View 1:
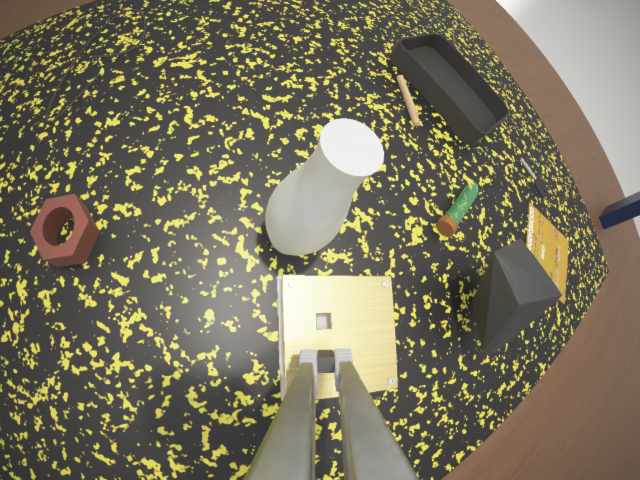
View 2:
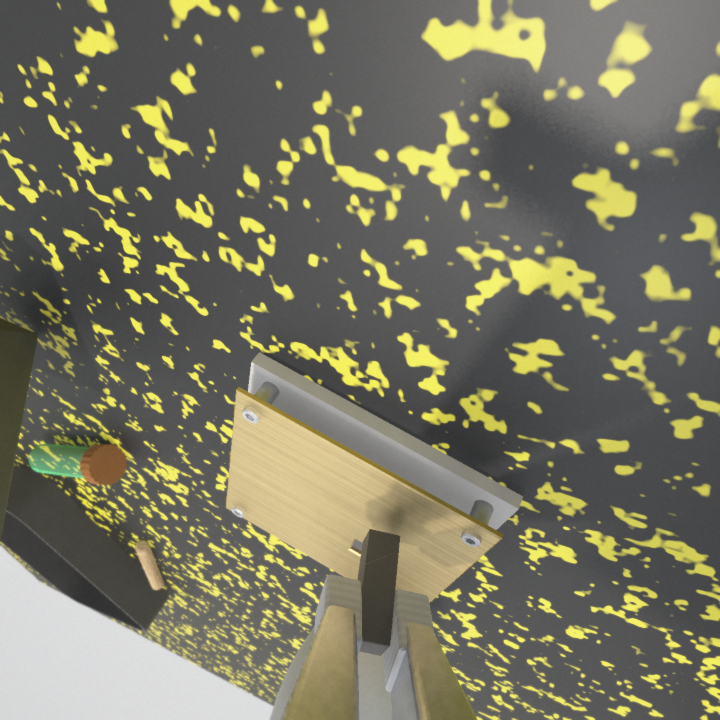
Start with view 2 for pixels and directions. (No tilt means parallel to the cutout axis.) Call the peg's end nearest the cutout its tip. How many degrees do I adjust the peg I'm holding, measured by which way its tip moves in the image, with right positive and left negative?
18°

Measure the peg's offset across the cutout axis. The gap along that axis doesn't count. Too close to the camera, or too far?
Too close.

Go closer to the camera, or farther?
Farther.

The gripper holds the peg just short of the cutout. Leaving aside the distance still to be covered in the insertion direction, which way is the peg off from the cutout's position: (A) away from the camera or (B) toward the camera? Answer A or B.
B

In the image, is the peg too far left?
No

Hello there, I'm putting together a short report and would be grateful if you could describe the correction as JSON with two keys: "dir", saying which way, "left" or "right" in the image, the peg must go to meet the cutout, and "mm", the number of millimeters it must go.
{"dir": "left", "mm": 2}
